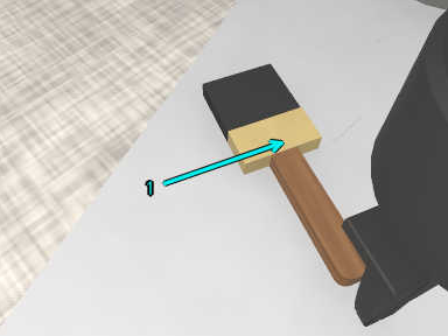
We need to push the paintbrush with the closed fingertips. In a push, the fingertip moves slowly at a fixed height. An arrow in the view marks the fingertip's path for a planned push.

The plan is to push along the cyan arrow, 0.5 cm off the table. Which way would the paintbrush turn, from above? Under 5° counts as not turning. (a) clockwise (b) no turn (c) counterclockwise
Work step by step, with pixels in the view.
The push goes from (165, 183) to (281, 143).
In the view, it goes mostly right.
The center of mass is at (276, 144).
The push's line passes through the center of mass.
Pushing right, through the center of mass, slides it with almost no turn.
Answer: b
